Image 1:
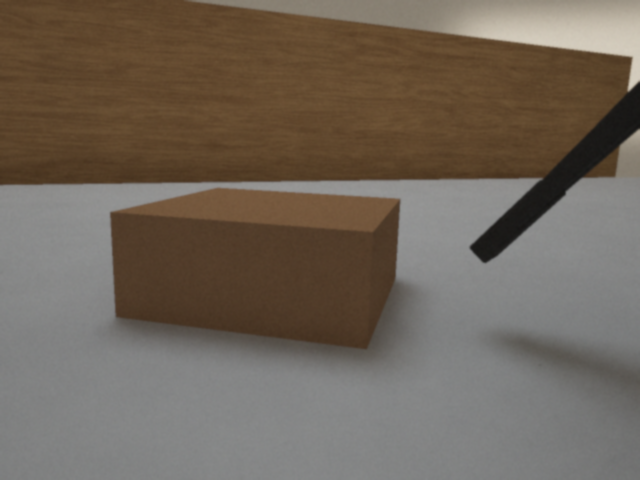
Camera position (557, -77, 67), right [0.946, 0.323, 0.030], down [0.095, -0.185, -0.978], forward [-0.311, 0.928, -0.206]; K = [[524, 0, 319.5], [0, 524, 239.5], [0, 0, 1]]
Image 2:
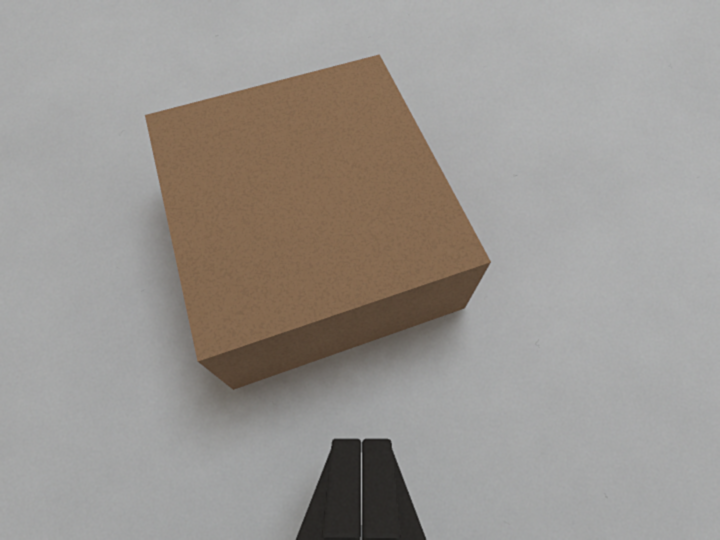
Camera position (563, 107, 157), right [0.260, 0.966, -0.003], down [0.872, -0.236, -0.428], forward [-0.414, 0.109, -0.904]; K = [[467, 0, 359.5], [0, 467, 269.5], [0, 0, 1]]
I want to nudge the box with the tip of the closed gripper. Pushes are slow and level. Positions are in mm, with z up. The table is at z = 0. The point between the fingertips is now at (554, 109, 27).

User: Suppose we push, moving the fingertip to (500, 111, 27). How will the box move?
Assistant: It slides along with almost no turn.
